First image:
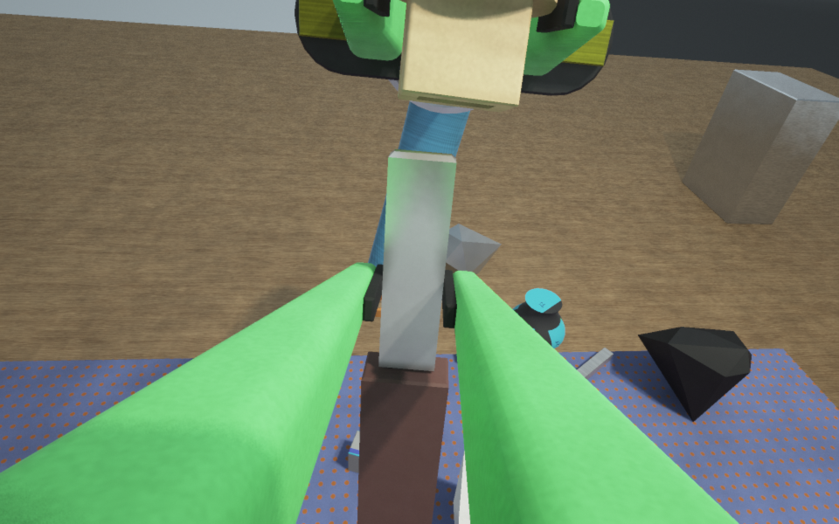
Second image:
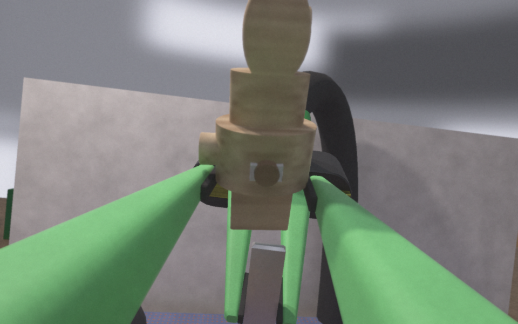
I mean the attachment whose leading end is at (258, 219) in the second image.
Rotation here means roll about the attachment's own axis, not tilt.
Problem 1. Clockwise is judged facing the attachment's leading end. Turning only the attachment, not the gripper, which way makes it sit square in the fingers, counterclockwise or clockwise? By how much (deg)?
counterclockwise, 7°
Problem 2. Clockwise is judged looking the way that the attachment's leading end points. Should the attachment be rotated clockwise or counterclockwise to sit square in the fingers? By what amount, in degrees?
clockwise, 7°
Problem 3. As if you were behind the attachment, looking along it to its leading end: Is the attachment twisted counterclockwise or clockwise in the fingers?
counterclockwise
